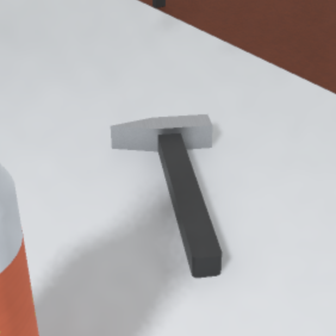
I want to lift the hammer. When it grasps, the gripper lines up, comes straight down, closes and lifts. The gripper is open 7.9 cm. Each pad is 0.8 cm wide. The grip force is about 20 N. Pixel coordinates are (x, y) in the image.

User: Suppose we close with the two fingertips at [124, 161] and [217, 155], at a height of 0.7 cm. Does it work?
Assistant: Yes.
